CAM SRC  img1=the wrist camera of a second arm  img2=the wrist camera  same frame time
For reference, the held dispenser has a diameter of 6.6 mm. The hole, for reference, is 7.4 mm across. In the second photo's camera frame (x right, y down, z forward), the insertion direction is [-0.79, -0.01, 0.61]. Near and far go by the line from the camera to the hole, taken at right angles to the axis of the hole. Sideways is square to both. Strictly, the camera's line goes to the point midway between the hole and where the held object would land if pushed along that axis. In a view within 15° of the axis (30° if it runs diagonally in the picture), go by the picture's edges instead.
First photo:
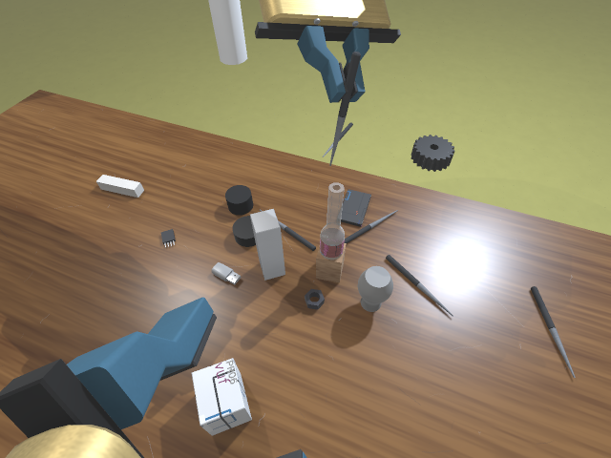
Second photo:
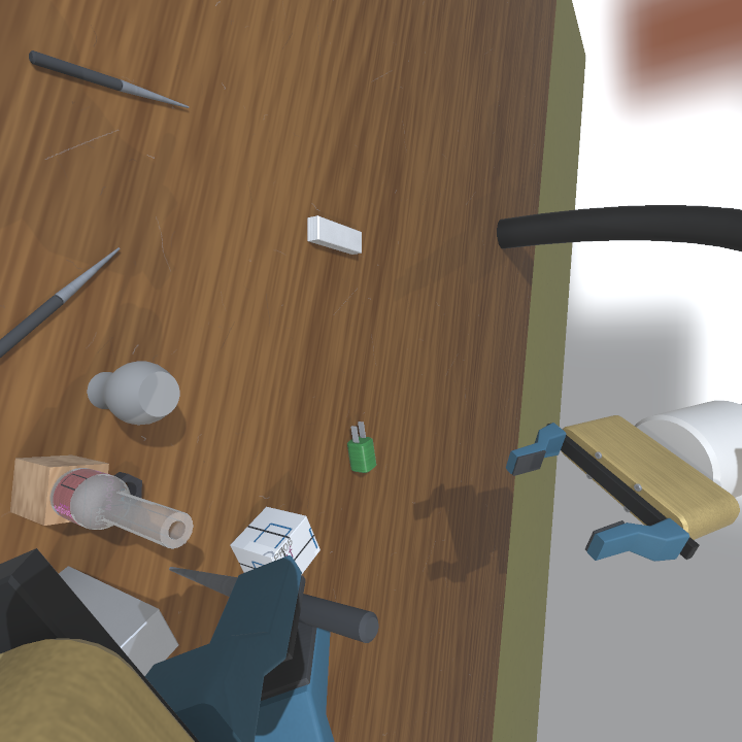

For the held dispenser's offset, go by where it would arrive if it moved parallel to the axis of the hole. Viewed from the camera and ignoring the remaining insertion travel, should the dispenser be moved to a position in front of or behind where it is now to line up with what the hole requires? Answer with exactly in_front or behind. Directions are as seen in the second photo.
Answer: behind

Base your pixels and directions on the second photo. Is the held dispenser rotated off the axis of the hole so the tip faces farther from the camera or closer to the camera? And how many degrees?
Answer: Farther, 8°

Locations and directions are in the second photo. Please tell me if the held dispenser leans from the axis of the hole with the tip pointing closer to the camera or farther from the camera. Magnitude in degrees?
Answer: Farther, 8°

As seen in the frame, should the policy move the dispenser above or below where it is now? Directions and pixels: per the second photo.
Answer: Above

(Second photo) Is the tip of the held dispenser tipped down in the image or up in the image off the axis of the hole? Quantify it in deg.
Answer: Down, 4°

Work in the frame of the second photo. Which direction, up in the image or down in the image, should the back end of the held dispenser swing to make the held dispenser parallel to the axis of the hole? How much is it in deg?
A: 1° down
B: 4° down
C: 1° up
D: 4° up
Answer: B
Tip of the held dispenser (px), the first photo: (330, 165)
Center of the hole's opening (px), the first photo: (336, 187)
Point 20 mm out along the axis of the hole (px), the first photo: (338, 170)
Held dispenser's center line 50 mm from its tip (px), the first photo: (342, 115)
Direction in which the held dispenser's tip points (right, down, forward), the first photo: [-0.15, 0.71, 0.69]
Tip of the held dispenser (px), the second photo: (170, 568)
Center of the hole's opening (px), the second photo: (176, 530)
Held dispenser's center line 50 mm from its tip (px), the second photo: (249, 591)
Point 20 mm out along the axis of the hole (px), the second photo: (206, 541)
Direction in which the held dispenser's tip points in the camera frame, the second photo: [-0.73, 0.13, 0.67]
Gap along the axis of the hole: 0.0155 m
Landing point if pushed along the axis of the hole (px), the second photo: (148, 558)
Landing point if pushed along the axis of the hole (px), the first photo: (329, 178)

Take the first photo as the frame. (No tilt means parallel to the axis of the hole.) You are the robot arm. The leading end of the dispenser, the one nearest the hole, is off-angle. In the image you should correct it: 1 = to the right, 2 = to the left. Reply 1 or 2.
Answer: 1

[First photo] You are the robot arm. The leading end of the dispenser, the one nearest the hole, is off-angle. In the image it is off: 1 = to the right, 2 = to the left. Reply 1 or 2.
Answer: 2

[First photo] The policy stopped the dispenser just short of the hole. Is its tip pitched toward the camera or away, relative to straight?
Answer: Its tip is pitched toward the camera.

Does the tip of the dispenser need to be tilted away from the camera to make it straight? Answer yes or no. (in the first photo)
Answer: yes
